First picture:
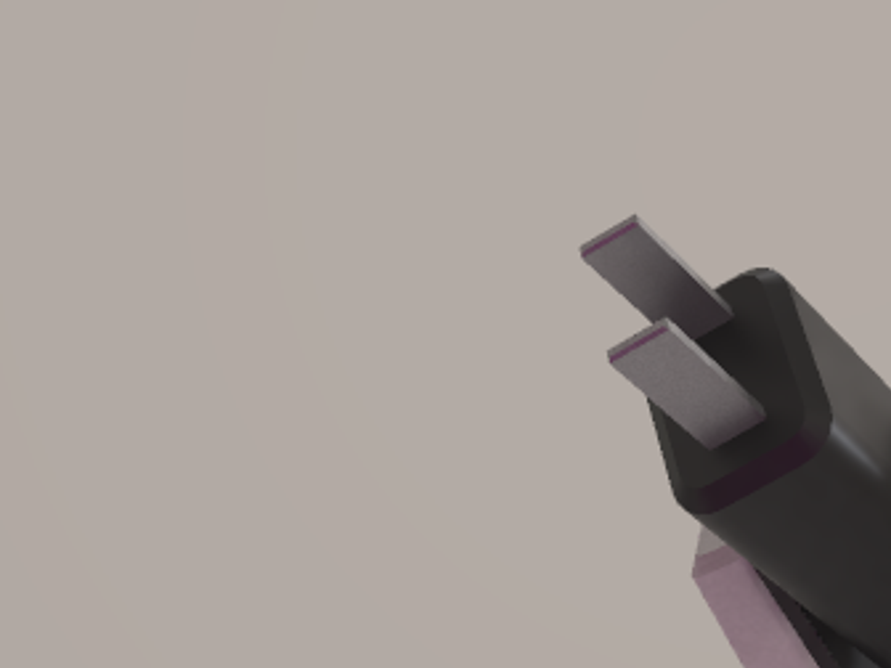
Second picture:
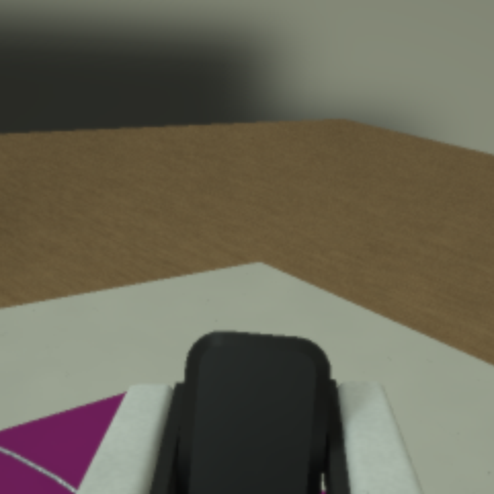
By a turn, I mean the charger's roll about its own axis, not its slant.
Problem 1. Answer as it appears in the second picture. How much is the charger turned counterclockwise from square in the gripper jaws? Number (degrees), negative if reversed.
-6
